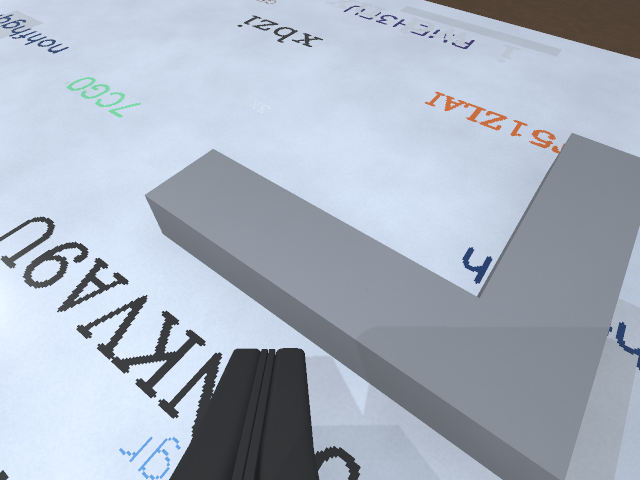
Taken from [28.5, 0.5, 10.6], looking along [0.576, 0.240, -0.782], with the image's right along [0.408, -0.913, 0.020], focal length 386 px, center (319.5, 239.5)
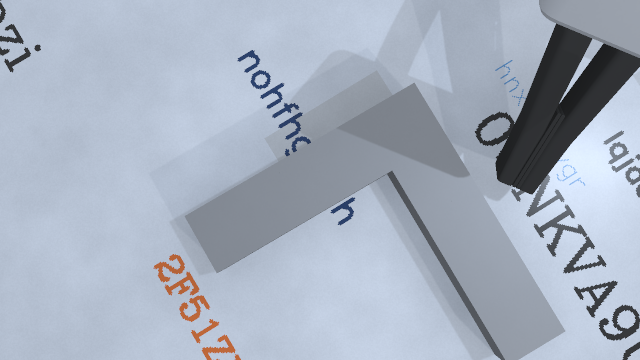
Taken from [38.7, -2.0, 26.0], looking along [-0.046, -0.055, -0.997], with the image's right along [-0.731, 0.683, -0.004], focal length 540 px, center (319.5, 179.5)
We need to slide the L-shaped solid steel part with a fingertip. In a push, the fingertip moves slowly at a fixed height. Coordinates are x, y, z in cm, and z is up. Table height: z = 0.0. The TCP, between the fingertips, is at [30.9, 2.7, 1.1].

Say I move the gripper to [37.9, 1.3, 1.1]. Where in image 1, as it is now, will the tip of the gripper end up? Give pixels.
[406, 210]

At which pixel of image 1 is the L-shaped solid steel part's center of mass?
[436, 266]

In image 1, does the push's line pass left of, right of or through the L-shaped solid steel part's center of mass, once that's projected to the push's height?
Left of it

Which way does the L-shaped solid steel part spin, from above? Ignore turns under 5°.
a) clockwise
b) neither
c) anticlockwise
a

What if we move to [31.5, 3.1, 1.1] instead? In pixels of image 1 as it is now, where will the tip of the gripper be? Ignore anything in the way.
[265, 354]

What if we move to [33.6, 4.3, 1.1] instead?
[266, 276]

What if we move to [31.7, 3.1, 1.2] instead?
[270, 346]
